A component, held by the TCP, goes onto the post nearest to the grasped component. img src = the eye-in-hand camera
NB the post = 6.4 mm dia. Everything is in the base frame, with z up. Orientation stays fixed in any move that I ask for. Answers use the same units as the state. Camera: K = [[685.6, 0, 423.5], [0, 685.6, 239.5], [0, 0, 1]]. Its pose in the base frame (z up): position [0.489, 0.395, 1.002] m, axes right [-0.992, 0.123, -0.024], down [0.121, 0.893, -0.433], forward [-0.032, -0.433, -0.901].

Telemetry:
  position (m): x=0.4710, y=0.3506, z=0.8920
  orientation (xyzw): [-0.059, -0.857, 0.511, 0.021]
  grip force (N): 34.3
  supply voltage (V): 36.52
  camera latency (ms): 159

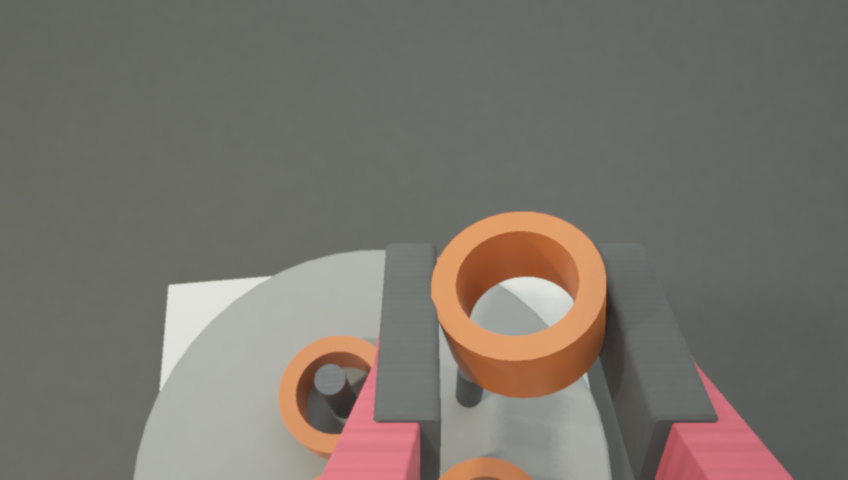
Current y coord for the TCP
0.3506 m

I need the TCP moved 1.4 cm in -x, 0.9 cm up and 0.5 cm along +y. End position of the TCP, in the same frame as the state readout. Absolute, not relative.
x=0.4570, y=0.3556, z=0.9010

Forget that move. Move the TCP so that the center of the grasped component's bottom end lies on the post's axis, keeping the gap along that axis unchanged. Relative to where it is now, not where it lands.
x=0.0070, y=-0.0021, z=0.0000
